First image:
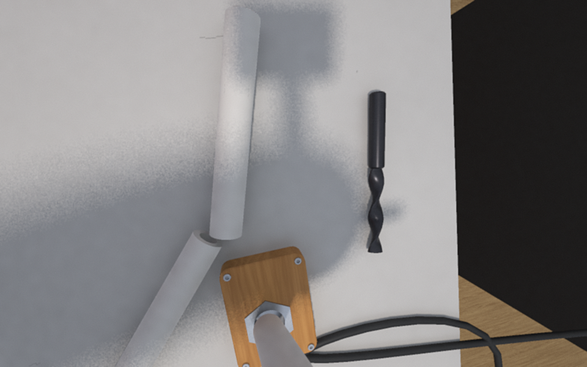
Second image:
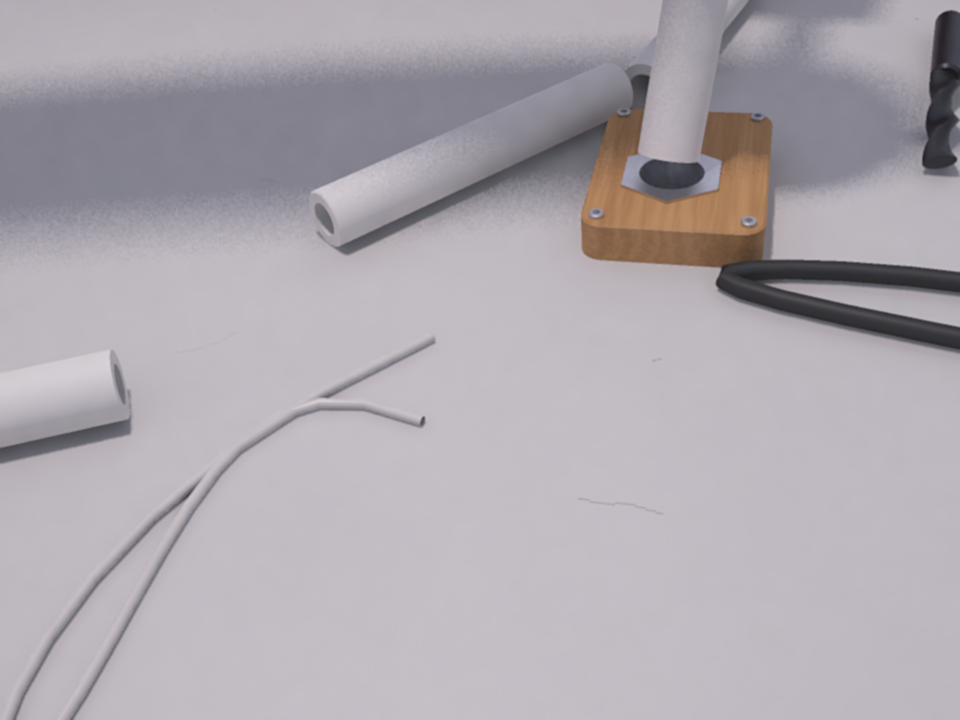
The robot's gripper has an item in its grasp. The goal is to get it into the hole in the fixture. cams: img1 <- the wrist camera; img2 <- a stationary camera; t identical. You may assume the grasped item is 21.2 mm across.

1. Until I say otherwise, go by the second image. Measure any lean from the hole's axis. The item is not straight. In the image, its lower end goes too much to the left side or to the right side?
left

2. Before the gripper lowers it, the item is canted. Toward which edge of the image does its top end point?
Right

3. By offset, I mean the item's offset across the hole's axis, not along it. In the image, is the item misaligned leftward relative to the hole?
Yes

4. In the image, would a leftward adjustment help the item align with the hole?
No

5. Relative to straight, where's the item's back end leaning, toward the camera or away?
It's leaning away from the camera.

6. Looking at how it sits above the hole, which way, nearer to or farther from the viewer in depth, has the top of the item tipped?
Away from the viewer
